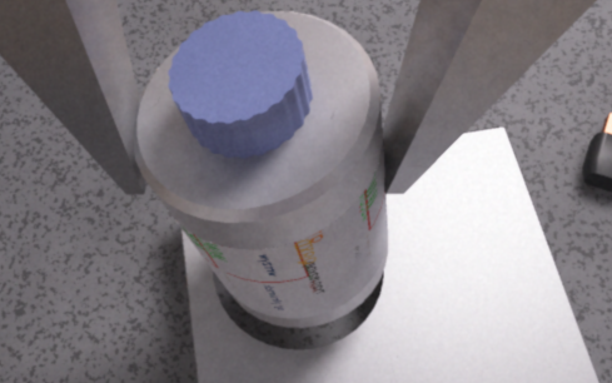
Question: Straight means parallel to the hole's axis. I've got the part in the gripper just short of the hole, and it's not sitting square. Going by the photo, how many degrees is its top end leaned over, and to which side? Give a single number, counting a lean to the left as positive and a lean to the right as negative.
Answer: 10°
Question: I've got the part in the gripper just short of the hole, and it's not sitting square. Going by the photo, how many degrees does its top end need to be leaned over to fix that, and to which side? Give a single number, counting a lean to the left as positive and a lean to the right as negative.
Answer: -10°
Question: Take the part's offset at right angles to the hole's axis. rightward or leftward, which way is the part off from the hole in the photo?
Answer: rightward
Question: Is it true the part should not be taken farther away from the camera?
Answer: Yes
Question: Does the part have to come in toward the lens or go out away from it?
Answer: in
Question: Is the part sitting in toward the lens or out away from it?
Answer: out
